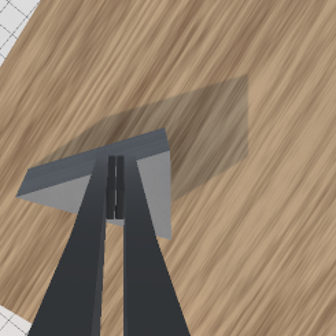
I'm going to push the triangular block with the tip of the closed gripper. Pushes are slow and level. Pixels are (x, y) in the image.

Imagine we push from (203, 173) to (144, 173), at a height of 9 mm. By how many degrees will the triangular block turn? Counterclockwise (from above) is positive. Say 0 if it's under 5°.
0
